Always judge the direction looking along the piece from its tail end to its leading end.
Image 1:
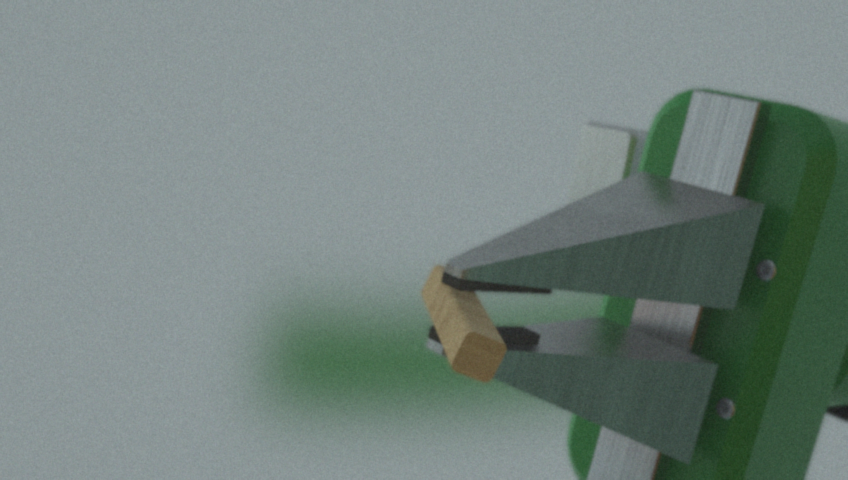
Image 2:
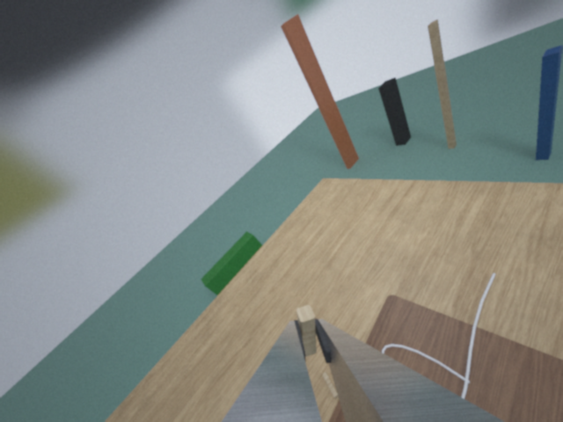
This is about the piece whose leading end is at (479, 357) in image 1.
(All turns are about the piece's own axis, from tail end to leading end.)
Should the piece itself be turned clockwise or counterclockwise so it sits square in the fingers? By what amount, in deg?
clockwise, 11 degrees

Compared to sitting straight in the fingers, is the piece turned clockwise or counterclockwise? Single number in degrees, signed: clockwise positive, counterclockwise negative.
-11
